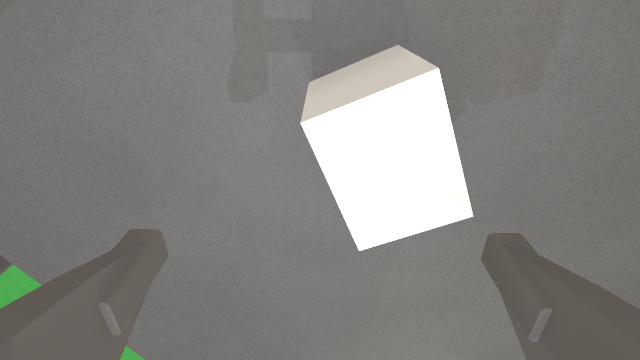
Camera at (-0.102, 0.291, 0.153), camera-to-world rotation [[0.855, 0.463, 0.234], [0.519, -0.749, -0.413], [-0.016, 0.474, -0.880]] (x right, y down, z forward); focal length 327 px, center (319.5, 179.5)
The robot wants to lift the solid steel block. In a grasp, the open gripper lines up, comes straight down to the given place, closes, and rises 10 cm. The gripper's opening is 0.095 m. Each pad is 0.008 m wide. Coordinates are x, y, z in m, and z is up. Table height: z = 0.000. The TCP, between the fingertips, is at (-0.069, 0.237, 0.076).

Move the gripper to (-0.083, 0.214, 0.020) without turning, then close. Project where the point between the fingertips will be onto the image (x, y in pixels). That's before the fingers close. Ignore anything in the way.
(274, 187)

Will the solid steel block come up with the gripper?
No.
